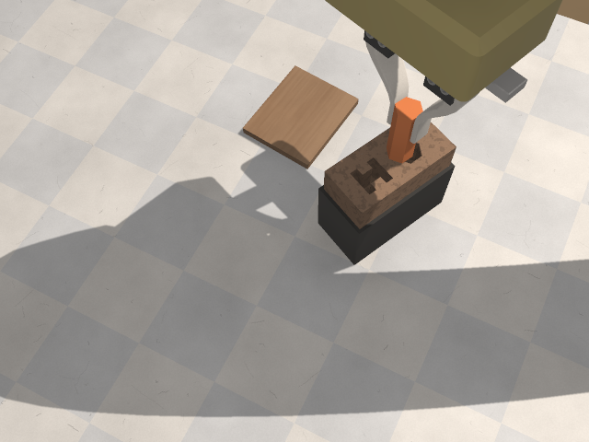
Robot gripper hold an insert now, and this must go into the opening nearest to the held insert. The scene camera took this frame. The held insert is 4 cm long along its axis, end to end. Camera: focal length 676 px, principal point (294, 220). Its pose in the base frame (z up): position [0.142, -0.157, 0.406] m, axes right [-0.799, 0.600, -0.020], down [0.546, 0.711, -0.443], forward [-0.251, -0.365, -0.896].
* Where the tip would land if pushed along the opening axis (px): (399, 153)
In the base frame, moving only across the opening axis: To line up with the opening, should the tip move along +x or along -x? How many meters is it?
-x, 0.005 m
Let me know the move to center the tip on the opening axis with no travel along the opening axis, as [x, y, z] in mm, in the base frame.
[-5.0, 1.9, 0.0]
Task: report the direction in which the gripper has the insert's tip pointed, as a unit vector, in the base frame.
[0.06, 0.04, -1.00]
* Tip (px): (399, 152)
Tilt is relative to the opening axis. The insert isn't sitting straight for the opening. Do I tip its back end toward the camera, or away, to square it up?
Toward
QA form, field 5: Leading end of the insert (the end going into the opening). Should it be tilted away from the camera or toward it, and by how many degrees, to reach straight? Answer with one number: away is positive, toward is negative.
4°
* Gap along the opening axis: 0.001 m
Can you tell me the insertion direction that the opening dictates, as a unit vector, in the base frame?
[0.00, 0.00, -1.00]
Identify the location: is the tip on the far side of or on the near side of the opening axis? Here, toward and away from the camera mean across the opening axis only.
Near side
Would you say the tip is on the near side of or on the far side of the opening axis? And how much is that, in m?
Near side, 0.003 m
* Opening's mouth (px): (407, 150)
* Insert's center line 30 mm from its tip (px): (406, 119)
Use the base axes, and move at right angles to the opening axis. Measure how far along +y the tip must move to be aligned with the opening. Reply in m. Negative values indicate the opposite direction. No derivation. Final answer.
+0.002
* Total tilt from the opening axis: 4°
